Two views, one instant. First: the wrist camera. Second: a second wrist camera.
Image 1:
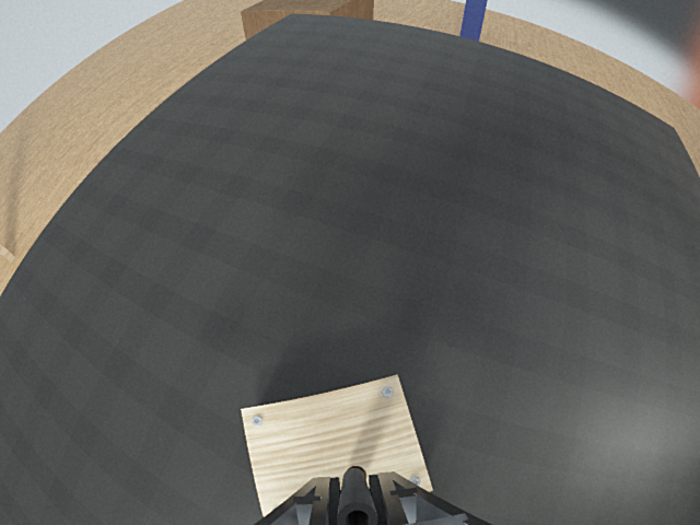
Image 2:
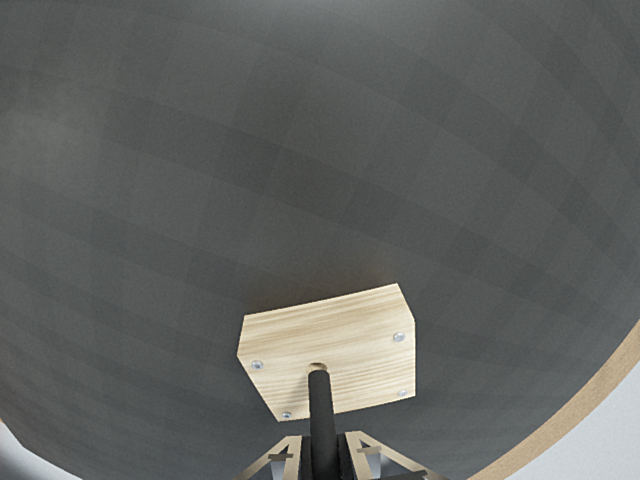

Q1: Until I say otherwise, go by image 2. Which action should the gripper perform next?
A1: Tilt the held tube's tail end 3.6° away from the viewer, pivoting on its tip. Move the held tube 0.7 mm to the left. Then push it straight in.
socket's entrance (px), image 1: (355, 476)
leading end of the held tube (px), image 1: (354, 478)
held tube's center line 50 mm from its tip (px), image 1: (357, 514)
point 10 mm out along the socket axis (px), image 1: (356, 478)
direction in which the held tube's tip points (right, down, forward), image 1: [0.00, 0.47, 0.88]
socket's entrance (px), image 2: (316, 369)
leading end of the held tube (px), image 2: (318, 376)
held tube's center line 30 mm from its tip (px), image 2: (324, 453)
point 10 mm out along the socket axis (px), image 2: (318, 391)
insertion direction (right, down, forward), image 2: [-0.06, -0.45, 0.89]
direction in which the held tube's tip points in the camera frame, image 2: [-0.06, -0.39, 0.92]
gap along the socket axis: 3.7 mm
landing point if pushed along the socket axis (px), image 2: (318, 368)
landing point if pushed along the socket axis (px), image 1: (353, 477)
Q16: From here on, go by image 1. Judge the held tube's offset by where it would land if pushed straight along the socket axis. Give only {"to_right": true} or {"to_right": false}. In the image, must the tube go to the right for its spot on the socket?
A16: {"to_right": true}
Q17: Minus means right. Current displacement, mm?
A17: 0.6 mm
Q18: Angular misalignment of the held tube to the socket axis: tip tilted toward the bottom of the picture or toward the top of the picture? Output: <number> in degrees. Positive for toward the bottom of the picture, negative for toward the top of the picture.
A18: -3.5
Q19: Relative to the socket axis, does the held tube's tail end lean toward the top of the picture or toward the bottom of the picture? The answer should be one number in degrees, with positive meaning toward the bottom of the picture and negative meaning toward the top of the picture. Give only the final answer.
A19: 3.5
